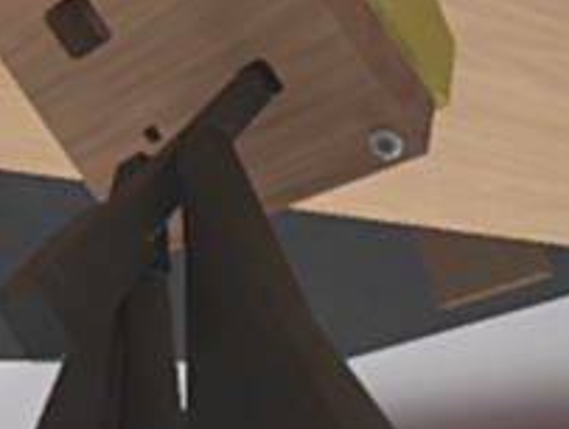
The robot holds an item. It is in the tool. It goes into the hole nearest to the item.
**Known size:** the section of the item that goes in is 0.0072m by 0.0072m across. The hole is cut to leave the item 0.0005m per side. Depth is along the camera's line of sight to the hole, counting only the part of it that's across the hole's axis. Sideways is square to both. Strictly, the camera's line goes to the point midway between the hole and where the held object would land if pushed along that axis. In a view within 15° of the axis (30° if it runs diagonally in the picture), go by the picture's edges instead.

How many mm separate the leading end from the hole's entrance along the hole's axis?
3.1 mm
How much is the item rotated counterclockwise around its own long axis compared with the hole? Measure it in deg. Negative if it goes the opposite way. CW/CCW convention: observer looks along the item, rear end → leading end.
0
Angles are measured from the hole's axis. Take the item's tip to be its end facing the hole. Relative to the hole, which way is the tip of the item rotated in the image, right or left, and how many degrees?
Right, 5 degrees
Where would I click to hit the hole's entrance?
(258, 81)
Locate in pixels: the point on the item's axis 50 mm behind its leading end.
(109, 240)
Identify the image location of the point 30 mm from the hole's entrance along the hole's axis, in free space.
(208, 157)
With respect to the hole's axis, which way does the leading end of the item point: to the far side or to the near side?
near side
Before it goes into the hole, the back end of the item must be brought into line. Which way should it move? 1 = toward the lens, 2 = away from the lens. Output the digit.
1
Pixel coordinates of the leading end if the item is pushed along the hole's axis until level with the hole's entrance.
(254, 84)
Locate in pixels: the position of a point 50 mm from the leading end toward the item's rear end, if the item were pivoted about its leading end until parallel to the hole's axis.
(145, 247)
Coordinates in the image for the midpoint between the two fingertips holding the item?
(170, 147)
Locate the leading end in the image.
(249, 91)
